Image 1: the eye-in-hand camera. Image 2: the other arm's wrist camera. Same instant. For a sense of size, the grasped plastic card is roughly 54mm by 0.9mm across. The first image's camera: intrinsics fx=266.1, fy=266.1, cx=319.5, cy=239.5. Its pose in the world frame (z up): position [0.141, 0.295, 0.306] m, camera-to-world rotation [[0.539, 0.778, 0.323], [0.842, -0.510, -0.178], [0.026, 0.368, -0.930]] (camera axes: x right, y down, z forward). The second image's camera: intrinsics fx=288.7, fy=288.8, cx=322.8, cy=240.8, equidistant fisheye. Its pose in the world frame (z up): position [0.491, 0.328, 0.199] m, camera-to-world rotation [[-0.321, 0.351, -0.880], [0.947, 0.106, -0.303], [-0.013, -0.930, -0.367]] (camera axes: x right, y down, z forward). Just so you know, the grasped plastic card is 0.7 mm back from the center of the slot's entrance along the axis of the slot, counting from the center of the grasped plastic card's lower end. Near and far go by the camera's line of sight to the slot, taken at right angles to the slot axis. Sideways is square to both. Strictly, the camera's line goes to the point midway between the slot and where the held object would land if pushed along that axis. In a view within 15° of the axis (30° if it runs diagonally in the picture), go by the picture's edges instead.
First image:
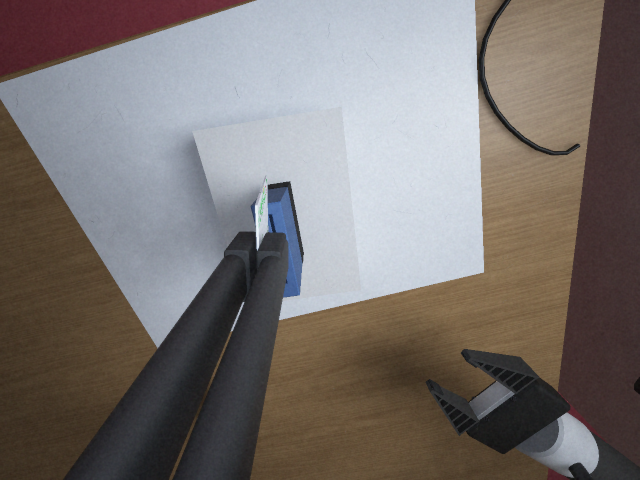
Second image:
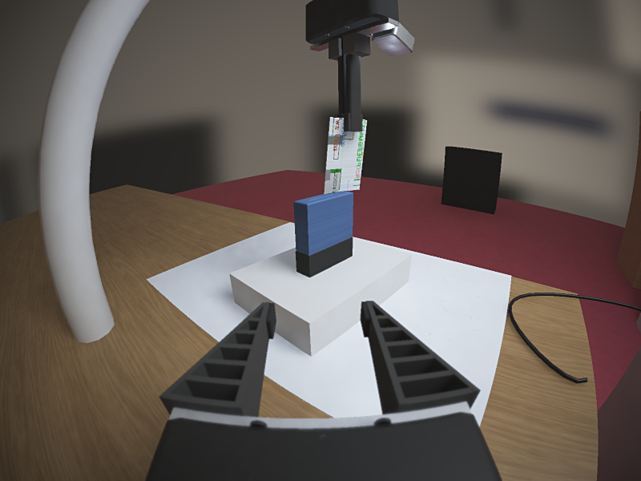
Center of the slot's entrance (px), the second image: (327, 196)
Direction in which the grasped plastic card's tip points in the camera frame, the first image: [-0.15, -0.35, 0.93]

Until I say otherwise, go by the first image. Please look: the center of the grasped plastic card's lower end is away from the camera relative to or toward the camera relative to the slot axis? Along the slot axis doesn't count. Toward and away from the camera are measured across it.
Toward

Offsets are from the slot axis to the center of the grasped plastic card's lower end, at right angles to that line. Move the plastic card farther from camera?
Yes
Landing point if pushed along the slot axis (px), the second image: (342, 192)
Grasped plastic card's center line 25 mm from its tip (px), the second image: (344, 171)
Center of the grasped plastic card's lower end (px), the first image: (267, 215)

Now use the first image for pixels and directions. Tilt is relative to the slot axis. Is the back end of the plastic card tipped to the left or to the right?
right

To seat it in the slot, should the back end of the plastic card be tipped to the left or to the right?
left
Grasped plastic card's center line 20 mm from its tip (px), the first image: (266, 223)

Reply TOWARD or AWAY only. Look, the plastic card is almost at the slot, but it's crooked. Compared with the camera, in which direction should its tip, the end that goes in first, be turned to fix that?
TOWARD

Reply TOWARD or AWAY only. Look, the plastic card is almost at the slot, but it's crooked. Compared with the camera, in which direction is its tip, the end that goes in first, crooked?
AWAY
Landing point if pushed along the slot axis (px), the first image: (267, 215)
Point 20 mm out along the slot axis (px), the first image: (274, 263)
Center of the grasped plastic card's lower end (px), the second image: (342, 191)

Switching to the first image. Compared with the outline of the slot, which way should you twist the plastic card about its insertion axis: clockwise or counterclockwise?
Twist it counterclockwise.
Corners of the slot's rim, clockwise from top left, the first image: (268, 215), (271, 214), (287, 283), (284, 283)
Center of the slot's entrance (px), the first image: (278, 251)
